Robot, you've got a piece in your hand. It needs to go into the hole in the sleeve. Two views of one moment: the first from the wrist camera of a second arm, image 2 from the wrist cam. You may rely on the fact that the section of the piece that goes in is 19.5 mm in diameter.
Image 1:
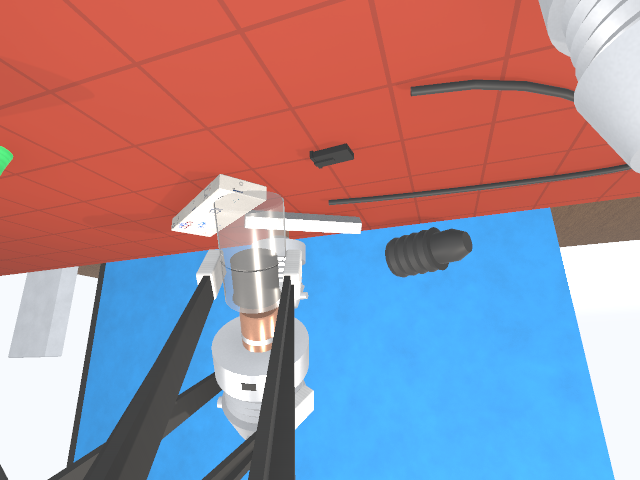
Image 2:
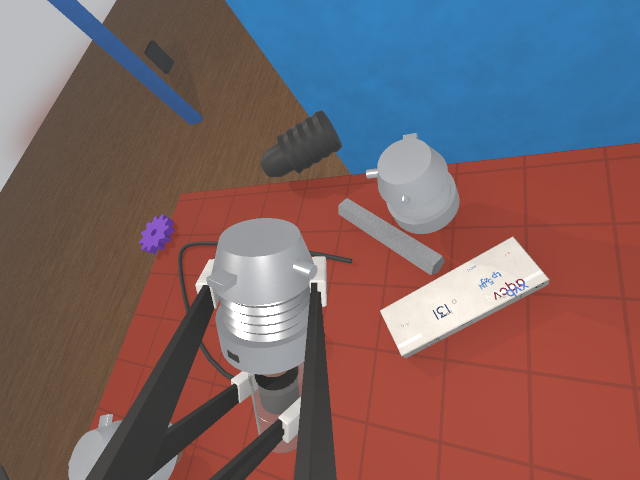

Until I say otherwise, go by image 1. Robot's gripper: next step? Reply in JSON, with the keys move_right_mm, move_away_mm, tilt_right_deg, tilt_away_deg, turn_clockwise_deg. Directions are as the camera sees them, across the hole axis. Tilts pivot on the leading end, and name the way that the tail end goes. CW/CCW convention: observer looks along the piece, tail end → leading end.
{"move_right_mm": -0.3, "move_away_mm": 0.6, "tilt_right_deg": 1, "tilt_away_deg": -1, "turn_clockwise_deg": 0}
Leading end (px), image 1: [258, 306]
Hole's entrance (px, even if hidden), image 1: [257, 295]
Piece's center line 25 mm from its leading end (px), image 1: [261, 346]
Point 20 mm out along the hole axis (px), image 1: [259, 327]
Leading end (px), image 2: [274, 363]
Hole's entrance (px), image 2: [276, 371]
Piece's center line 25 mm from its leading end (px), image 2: [270, 327]
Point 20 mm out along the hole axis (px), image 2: [273, 344]
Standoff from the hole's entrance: 6.7 mm
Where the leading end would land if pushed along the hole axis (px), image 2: [275, 371]
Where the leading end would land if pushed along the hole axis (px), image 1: [257, 295]
